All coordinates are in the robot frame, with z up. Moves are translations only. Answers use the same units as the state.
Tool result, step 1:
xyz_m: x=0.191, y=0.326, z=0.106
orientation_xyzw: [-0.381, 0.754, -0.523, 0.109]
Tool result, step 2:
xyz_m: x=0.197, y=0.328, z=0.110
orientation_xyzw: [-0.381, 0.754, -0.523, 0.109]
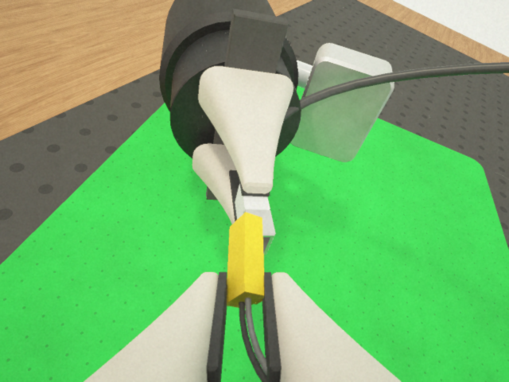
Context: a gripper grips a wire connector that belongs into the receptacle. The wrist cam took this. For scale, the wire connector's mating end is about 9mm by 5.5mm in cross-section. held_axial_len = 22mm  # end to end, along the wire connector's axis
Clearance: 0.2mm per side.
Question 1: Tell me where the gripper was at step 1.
x=0.191, y=0.326, z=0.106
